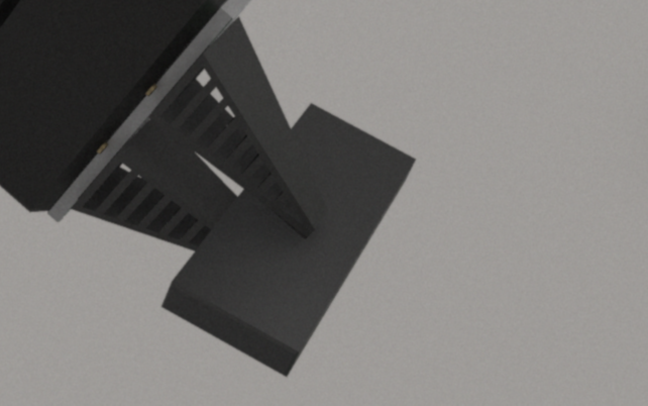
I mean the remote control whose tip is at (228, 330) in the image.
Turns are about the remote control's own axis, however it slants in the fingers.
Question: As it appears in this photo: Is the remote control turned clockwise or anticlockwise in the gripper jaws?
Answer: Anticlockwise

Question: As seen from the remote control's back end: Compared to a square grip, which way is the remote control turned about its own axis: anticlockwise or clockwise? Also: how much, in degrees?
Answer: Clockwise, 16°

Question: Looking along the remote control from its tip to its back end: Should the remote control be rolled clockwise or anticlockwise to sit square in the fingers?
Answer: Clockwise
